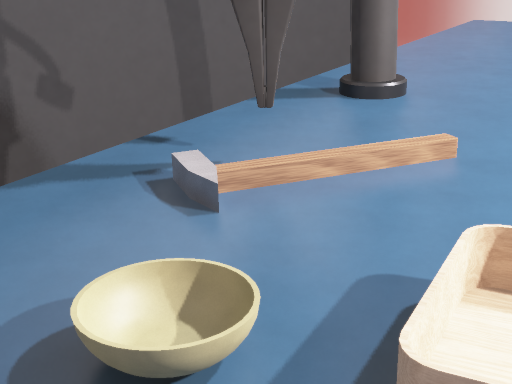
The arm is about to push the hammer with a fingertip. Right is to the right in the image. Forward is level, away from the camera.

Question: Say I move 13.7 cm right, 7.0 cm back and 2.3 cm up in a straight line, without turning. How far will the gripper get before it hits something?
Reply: All the way
